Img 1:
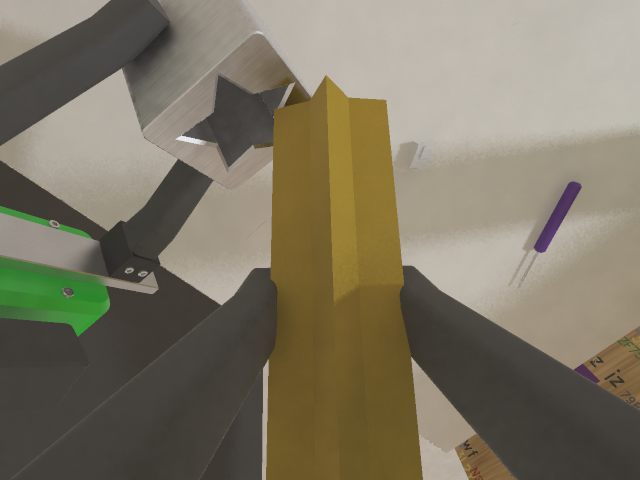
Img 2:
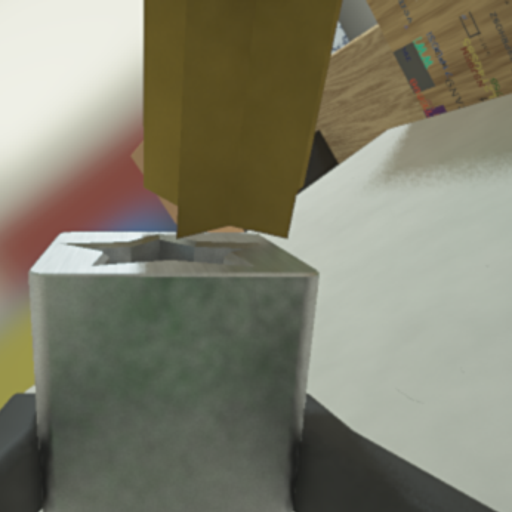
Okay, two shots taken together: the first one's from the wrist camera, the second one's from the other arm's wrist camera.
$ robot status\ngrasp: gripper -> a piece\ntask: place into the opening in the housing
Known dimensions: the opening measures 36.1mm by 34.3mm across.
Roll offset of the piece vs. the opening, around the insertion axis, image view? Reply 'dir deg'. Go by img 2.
cw 2

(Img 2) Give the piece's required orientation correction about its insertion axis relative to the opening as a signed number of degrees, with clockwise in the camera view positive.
-2°

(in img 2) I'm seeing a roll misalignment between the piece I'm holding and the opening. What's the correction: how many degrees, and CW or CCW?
2° CCW

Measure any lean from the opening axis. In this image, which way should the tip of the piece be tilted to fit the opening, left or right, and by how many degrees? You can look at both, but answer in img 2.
Right, 2 degrees

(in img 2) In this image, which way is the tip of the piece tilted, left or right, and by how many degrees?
Left, 2 degrees

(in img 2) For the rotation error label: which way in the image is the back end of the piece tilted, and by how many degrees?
Right, 2°

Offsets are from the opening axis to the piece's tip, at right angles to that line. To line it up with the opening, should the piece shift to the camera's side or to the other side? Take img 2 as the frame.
the camera's side

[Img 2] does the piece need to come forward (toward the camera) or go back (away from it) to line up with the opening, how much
forward, 25 mm

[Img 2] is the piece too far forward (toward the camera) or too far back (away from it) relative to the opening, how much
too far back, 25 mm

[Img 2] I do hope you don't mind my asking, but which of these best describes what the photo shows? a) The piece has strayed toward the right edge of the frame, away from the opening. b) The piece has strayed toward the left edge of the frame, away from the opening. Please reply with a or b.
a

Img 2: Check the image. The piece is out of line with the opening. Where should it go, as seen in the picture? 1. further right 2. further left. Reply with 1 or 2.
2

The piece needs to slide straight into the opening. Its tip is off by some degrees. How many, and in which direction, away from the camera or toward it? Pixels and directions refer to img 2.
26 degrees, away from the camera.

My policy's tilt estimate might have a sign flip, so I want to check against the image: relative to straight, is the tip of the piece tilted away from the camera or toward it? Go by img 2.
The tip is tilted away from the camera.

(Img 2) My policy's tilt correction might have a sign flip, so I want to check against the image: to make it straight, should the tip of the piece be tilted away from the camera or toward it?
The tip should be tilted toward the camera.
